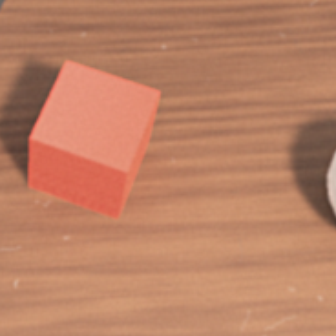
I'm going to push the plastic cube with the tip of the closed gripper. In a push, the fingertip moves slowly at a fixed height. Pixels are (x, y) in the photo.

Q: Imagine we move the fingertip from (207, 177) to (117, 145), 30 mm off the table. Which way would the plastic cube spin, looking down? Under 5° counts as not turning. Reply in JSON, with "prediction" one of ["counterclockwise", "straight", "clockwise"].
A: {"prediction": "straight"}

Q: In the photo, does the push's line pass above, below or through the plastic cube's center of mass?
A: Through it

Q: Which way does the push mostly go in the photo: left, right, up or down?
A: left
